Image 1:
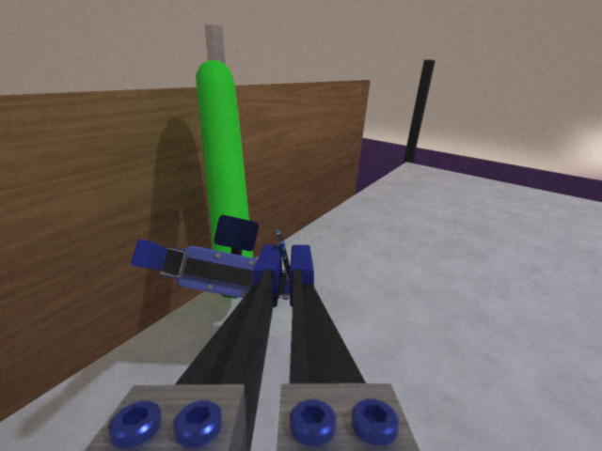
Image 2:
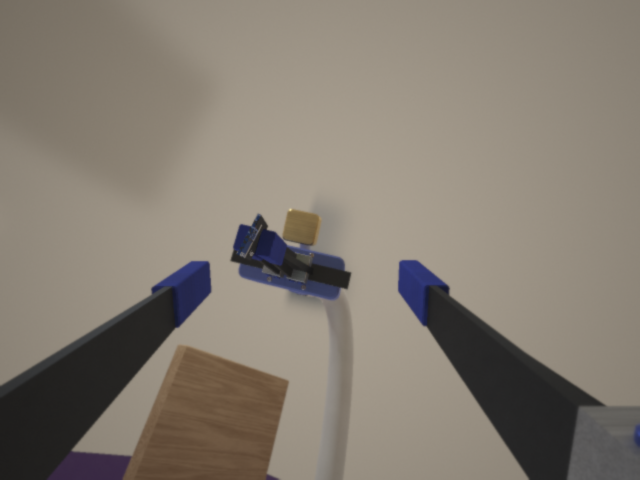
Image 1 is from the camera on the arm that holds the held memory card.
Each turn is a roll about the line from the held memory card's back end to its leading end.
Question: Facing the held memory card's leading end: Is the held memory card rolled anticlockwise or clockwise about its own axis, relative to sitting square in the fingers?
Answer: Clockwise
